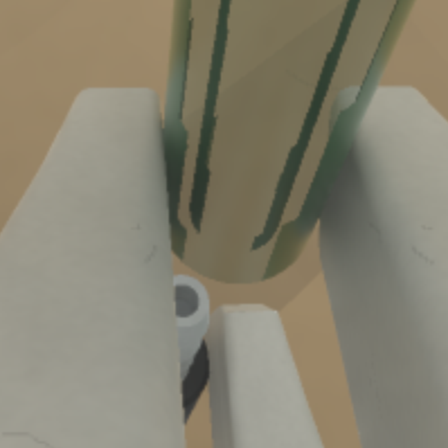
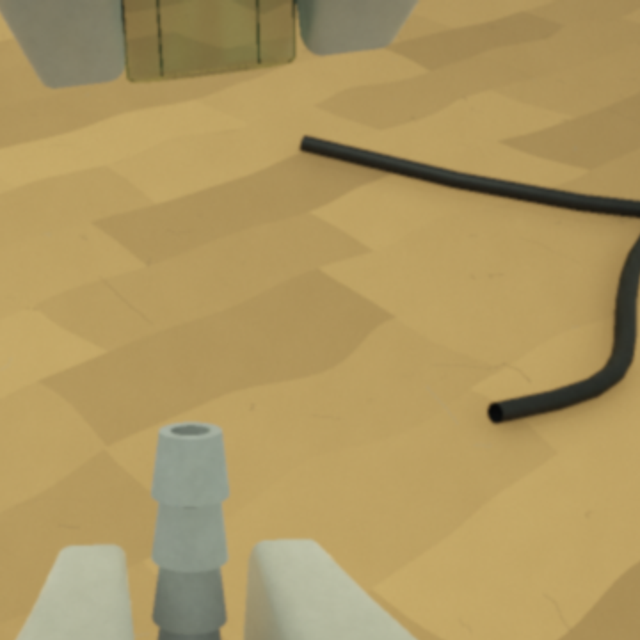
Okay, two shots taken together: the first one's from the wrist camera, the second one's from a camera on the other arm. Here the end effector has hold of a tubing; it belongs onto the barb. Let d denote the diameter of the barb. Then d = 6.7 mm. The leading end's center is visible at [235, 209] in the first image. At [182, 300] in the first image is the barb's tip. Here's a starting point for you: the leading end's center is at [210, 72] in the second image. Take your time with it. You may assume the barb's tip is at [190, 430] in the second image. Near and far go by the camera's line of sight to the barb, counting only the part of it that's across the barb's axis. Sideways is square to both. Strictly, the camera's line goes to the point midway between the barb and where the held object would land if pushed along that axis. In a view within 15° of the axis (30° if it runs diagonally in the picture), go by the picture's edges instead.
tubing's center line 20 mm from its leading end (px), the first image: [261, 103]
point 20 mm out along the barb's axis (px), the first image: [207, 230]
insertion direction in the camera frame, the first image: [0.00, 0.45, 0.89]
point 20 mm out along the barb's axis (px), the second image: [191, 175]
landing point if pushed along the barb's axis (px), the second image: [206, 432]
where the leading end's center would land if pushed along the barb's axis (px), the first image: [195, 308]

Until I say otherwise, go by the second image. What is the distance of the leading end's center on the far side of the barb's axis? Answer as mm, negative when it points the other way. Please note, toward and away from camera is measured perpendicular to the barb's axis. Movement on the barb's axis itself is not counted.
-1

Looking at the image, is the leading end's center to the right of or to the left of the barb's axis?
right

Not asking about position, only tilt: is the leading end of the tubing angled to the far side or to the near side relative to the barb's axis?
far side

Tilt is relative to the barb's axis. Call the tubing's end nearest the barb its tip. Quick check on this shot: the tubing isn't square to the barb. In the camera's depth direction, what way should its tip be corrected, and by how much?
Toward the camera, 2°

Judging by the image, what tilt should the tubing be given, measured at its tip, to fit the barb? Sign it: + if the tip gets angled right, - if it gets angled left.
-3°

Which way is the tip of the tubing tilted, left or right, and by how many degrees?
Right, 3 degrees

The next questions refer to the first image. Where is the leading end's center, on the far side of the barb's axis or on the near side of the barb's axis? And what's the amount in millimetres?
0 mm

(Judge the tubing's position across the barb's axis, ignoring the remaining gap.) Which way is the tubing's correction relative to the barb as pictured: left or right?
Left

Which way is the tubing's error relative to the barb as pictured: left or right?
Right
